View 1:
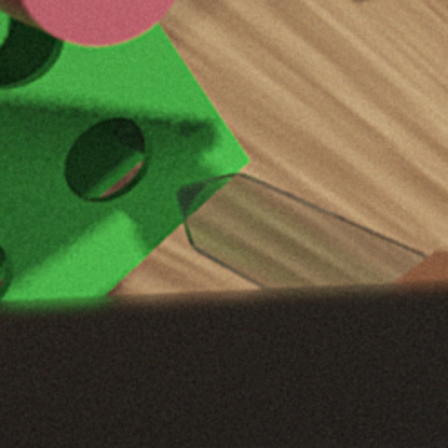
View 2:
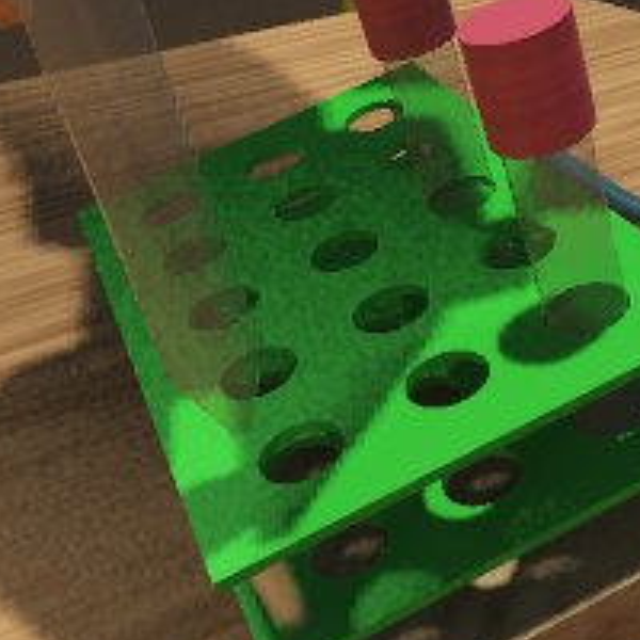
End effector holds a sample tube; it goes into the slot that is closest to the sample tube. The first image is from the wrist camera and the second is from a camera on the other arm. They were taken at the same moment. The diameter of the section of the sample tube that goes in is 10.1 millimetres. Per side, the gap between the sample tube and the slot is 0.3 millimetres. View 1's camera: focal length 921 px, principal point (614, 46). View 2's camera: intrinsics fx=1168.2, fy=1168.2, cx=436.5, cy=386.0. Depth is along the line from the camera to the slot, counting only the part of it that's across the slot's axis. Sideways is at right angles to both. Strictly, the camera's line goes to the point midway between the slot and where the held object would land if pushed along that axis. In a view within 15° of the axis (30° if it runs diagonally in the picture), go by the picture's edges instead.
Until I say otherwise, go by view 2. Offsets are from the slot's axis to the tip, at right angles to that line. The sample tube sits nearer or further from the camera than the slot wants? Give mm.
Nearer, 2.3 mm.

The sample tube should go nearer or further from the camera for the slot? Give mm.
Further, 2.3 mm.

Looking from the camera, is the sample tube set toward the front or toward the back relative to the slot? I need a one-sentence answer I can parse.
It is set toward the front.

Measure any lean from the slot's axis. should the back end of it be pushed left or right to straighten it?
left

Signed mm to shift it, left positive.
-4.9 mm

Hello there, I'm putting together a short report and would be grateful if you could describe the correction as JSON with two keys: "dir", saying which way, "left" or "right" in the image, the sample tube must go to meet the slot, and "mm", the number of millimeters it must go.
{"dir": "right", "mm": 4.9}
